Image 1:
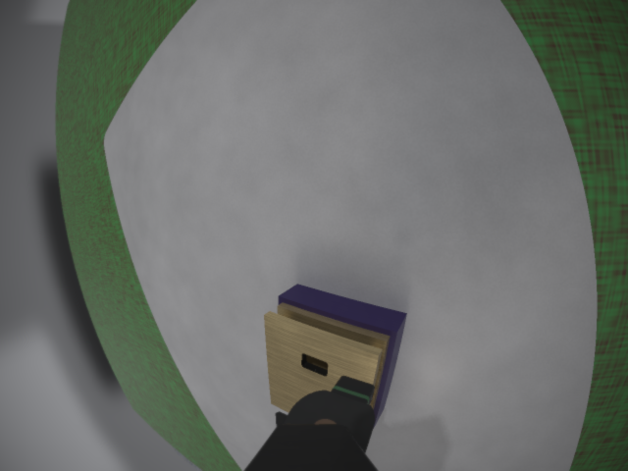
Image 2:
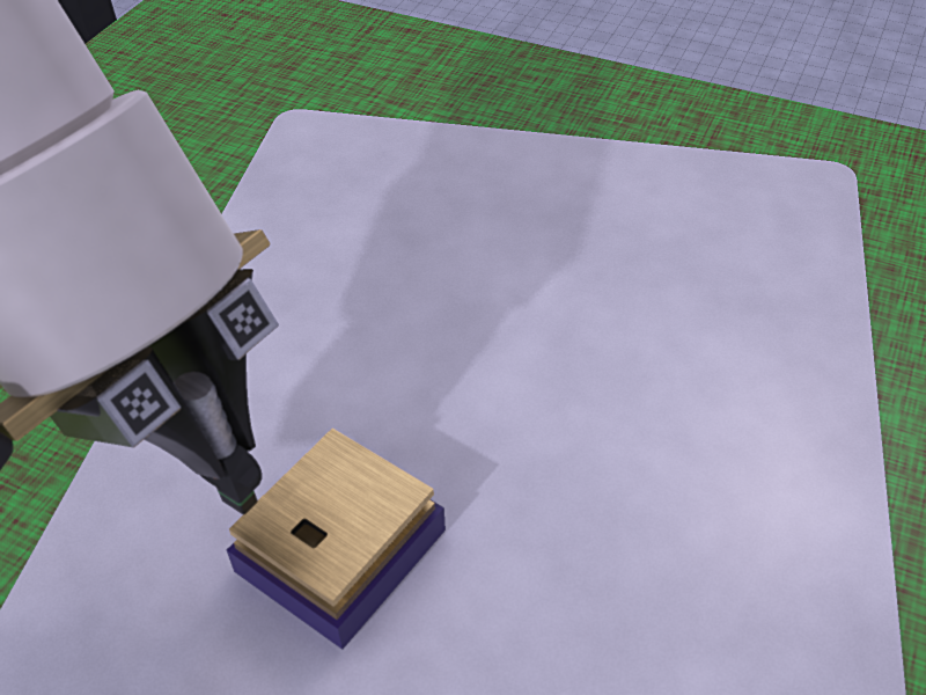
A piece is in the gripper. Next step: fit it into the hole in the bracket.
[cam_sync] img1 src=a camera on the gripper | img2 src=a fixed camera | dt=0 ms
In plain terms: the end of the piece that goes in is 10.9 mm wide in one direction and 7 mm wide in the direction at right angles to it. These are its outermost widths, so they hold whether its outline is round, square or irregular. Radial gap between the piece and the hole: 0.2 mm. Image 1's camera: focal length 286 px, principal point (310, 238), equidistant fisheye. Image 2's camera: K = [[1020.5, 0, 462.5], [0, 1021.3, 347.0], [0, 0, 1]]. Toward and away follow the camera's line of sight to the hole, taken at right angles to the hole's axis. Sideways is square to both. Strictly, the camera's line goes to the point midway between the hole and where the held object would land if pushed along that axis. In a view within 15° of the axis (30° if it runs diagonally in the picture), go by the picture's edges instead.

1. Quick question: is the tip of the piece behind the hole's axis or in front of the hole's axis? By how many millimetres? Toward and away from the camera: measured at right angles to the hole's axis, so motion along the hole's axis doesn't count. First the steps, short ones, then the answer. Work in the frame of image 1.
Image 1: tip at (356, 387), hole at (314, 365)
Image 2: tip at (240, 501), hole at (309, 533)
Let g be the gap along the axis, d the offset away from image 1's camera, and s the offset to the right in image 1
s ≈ 16.0 mm
In image 1 it looks -3.0 mm out along the axis: 0.76 g + 0.65 d - 0.06 s = -3.0
In image 2 it looks -19.0 mm across the axis (right is positive): 0.97 d - 0.24 s = -19.0
Solving: g = 10.7 mm, d = -15.6 mm
So: in front, 15.6 mm
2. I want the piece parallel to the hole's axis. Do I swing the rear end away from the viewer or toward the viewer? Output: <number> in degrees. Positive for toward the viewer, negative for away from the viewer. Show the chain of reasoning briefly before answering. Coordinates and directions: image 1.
If it were straight, the piece would be seen about 48° from end-on
It's seen about 46° from end-on
Its rear end leans 48 - 46 = 2° toward the viewer, so its tip points away from the viewer
So: -2
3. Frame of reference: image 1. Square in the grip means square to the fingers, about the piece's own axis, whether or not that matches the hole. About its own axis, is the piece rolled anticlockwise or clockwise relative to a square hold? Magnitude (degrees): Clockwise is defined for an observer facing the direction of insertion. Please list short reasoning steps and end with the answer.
Across its tip, its midline runs from (341, 382) to (373, 392)
Square in the fingers, that would run from (341, 382) to (373, 392)
So it's rolled about 0°
So: 0°
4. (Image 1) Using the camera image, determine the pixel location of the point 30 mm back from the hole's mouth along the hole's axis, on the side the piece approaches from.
(263, 417)
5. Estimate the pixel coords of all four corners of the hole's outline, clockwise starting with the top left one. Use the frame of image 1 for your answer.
(301, 352), (328, 363), (327, 377), (301, 366)
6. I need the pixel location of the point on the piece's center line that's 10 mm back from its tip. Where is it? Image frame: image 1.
(343, 409)
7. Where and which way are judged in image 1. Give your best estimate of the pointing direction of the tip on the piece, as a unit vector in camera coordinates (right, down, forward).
[0.47, -0.21, 0.85]
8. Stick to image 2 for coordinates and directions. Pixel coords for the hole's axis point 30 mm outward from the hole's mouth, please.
(296, 479)
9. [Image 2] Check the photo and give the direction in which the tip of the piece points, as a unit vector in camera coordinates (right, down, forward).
[0.08, 0.68, 0.73]
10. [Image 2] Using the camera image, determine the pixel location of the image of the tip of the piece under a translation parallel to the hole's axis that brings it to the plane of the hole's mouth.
(246, 519)
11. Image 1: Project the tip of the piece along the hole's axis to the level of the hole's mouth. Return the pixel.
(369, 367)
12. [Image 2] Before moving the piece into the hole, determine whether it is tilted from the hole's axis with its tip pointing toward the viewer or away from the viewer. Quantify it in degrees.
toward, 1°
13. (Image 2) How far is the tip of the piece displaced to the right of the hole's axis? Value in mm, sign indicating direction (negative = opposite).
-18.4
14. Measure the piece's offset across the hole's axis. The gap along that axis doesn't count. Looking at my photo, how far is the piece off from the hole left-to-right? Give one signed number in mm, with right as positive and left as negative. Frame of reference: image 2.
-18.4 mm
